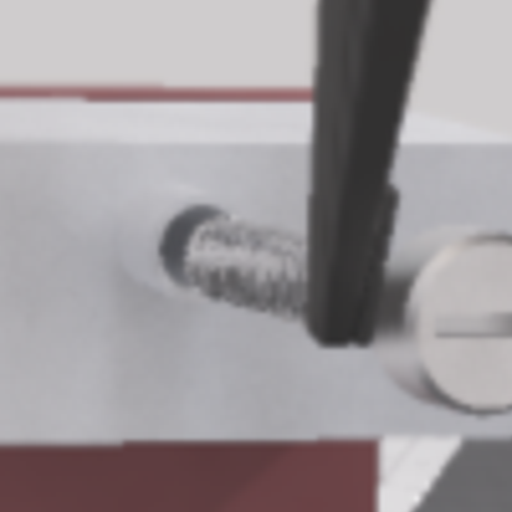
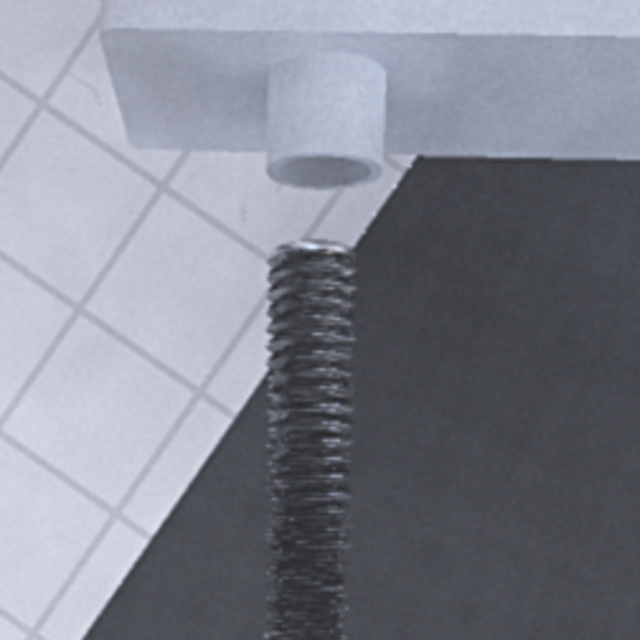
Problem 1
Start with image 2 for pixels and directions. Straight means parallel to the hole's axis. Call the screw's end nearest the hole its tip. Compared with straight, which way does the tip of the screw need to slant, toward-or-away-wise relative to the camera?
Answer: Toward the camera
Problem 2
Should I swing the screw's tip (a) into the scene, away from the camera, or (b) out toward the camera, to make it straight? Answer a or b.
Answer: b
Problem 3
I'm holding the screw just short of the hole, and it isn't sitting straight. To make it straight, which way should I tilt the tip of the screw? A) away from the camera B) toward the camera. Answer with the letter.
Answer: B
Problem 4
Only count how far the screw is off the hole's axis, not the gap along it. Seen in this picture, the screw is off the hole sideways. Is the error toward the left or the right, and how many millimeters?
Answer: Toward the left, 1.2 mm
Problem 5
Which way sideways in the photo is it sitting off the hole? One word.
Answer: left
